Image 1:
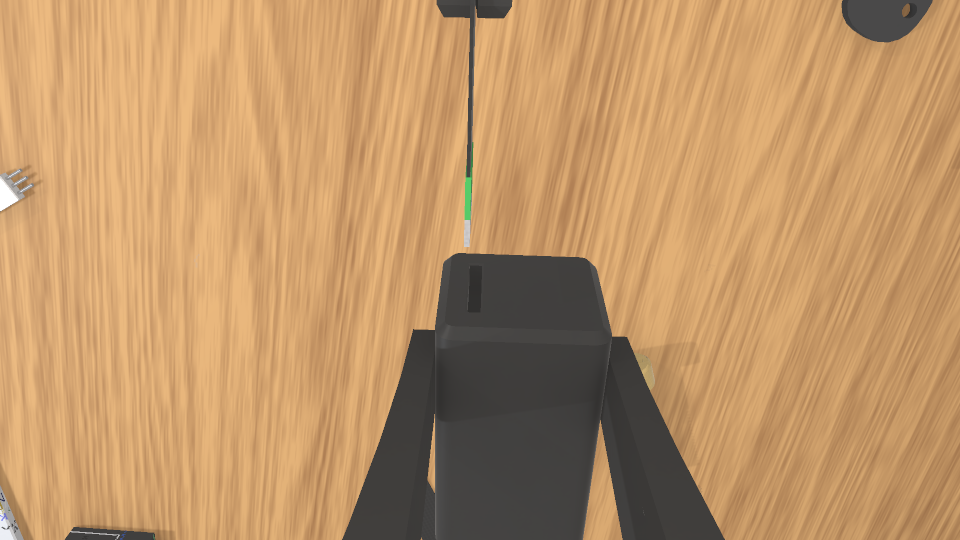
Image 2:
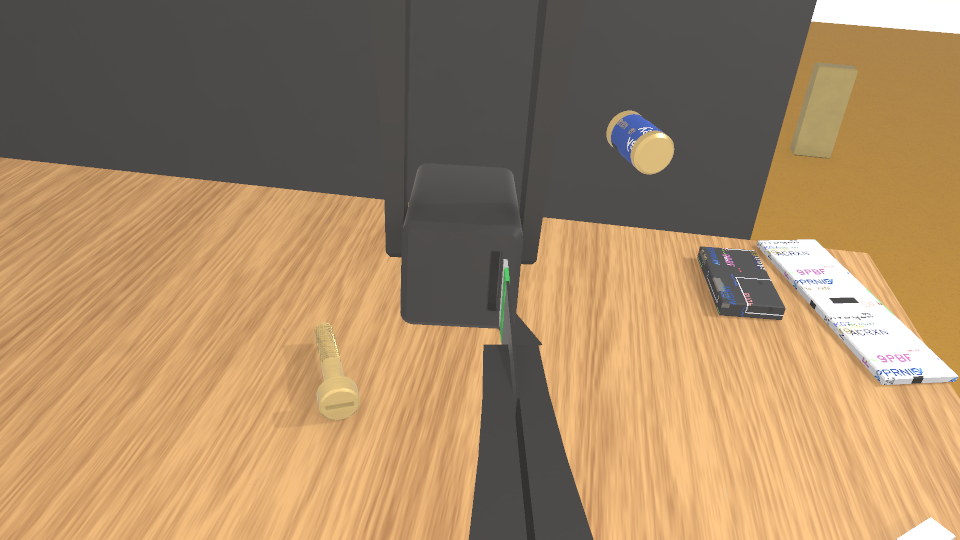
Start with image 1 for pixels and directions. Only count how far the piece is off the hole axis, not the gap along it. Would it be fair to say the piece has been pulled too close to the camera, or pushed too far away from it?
pulled

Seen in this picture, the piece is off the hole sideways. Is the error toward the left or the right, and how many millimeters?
Toward the left, 1.3 mm

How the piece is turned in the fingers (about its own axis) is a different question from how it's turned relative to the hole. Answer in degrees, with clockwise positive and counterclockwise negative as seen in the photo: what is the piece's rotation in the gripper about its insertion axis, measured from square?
+2°

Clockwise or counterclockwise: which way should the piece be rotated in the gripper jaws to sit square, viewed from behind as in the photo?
Counterclockwise
